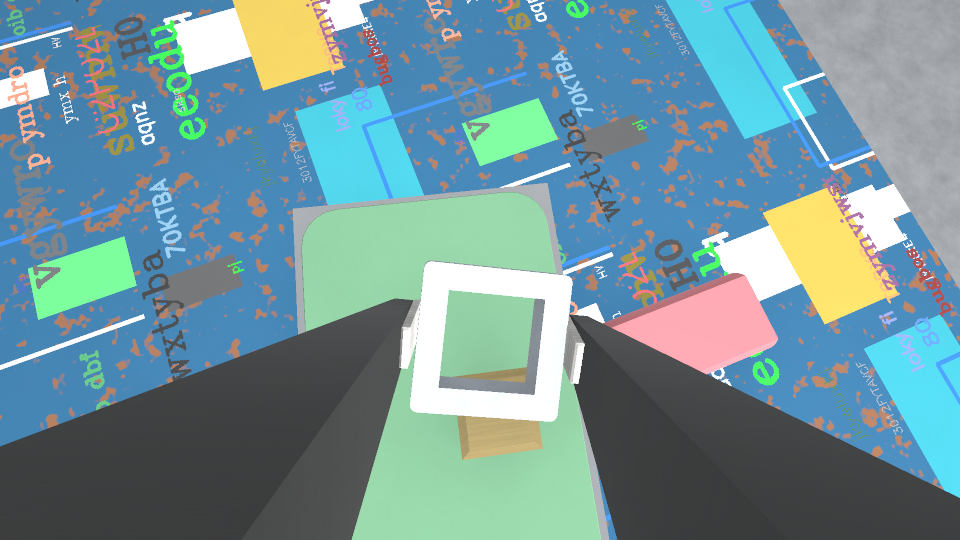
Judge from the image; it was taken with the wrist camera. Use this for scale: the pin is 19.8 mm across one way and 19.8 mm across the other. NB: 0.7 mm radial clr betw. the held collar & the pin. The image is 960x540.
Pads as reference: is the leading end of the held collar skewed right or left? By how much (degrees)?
5° left
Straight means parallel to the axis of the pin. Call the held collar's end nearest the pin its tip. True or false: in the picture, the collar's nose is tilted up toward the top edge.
True
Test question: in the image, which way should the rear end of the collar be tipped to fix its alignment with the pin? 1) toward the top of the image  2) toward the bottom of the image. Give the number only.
1
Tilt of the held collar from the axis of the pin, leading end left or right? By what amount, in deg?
4° left
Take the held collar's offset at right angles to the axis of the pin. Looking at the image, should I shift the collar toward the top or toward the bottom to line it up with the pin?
Shift it toward the bottom of the image.
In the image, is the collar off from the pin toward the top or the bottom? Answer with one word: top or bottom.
top
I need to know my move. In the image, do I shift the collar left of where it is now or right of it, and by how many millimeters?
Right of it, 3.1 mm
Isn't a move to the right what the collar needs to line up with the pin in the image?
Yes
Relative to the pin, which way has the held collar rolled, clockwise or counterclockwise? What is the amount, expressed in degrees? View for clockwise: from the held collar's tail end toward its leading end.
12° clockwise
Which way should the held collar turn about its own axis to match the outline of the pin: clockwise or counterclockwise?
Counterclockwise
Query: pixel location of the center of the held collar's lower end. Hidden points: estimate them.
[486, 335]
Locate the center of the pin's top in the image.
[497, 412]
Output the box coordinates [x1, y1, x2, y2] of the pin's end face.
[461, 375, 534, 451]
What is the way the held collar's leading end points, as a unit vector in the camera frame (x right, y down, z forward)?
[-0.11, -0.04, 0.99]
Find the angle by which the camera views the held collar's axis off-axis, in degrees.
12
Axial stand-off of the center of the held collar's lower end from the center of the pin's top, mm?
Hard to tell when looking along the axis: probably 0 to 12 mm. A look from the side would help.
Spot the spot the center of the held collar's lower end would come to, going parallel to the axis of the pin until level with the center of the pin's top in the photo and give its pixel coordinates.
[484, 338]
